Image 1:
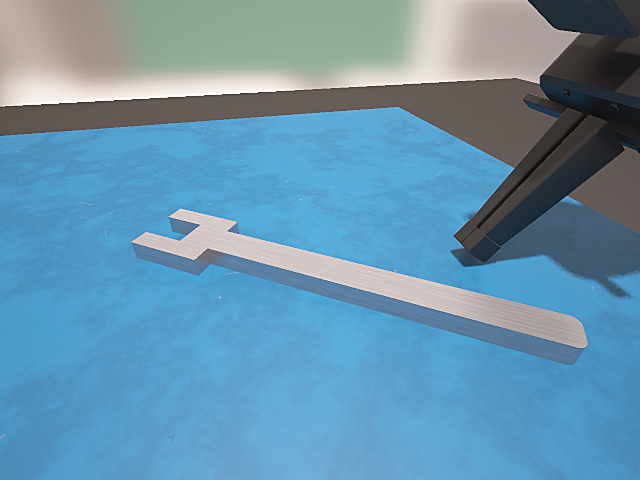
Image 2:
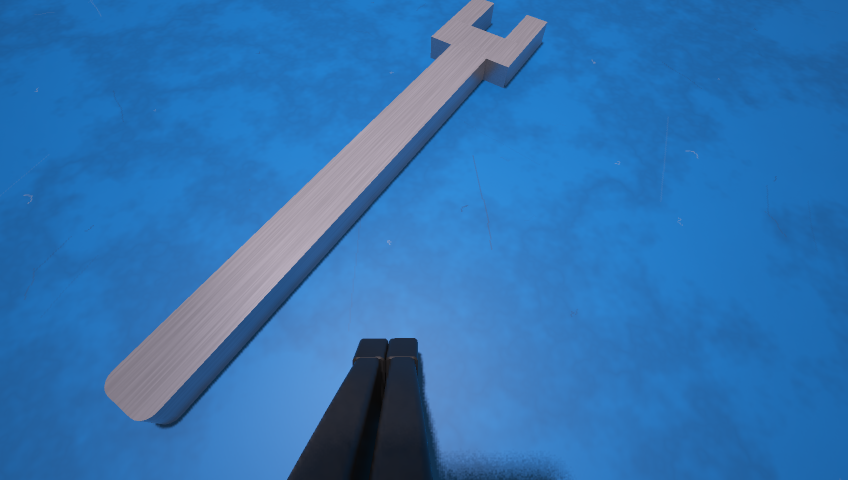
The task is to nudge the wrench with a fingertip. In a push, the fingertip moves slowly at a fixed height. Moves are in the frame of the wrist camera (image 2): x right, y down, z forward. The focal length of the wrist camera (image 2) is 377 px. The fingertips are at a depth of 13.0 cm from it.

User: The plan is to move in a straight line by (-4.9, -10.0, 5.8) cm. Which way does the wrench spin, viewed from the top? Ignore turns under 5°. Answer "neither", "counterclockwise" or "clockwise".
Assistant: clockwise

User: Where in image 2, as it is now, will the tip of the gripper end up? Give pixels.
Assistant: (301, 126)

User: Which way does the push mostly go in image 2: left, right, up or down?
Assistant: up

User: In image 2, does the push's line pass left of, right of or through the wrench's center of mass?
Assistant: Left of it
